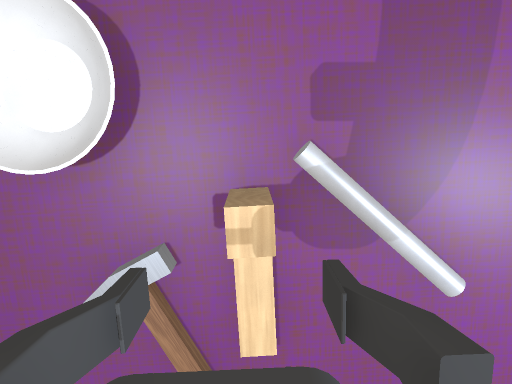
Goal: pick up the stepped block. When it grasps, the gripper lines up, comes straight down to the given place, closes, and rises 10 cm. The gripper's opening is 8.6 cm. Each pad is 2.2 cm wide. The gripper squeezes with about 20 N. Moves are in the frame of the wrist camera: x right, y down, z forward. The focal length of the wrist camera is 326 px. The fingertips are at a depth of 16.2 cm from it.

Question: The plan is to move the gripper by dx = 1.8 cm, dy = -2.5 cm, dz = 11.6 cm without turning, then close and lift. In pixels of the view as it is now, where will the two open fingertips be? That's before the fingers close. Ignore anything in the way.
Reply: [214, 218] and [315, 214]

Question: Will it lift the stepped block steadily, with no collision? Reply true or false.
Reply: true

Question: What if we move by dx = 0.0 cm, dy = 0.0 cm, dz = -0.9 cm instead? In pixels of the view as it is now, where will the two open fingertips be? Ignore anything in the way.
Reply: [142, 293] and [326, 286]

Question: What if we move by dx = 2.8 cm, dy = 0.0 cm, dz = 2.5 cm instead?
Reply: [212, 275] and [362, 268]

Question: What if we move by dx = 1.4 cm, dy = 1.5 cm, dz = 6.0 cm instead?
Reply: [198, 284] and [324, 278]

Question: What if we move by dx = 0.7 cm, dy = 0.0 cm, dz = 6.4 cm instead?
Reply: [189, 260] and [313, 255]
